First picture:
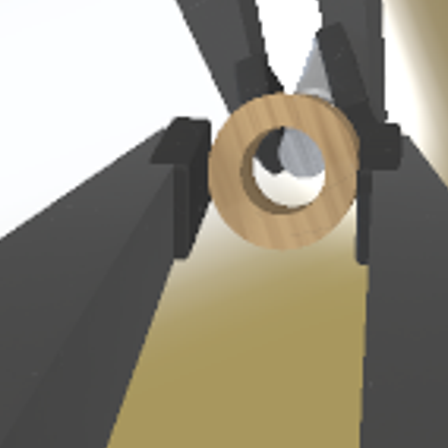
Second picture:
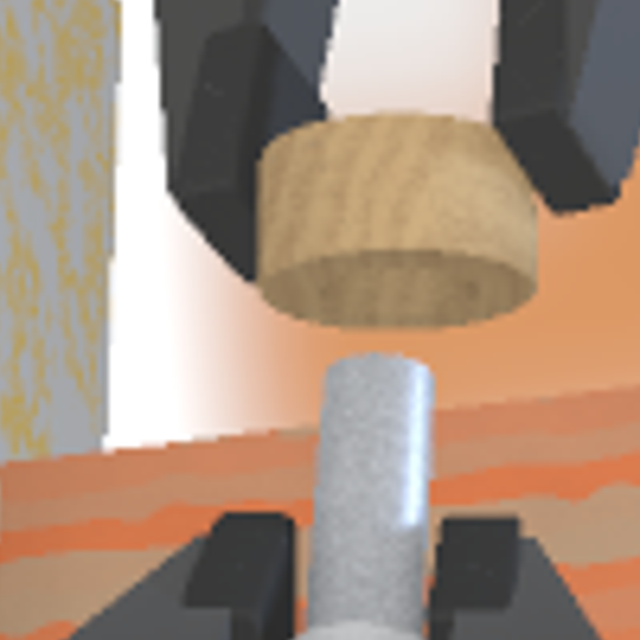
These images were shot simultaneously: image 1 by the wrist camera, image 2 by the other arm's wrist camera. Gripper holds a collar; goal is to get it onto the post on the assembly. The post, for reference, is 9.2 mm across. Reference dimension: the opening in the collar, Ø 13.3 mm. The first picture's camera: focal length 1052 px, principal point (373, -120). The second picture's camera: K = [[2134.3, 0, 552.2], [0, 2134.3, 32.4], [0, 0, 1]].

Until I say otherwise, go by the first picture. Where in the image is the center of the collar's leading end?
(292, 164)

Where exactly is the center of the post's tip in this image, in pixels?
(305, 152)

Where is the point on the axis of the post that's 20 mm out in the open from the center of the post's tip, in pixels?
(295, 191)

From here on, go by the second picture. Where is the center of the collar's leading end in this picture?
(398, 292)

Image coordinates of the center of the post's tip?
(379, 380)

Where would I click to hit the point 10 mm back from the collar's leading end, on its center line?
(398, 181)

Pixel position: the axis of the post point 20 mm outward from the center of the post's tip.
(391, 177)

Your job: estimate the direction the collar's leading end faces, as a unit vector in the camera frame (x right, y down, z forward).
[0.03, 0.91, -0.41]

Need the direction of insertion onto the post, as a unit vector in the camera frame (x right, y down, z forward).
[-0.01, 0.80, -0.61]

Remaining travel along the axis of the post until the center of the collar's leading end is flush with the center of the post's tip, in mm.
7.8 mm

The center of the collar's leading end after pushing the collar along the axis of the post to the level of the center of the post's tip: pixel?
(393, 375)

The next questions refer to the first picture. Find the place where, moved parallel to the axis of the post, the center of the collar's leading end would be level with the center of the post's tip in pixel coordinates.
(297, 150)

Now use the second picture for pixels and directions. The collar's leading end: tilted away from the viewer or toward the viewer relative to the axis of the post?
Away

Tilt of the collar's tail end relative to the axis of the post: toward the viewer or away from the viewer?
Toward

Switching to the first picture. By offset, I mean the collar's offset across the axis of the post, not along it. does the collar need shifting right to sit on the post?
yes
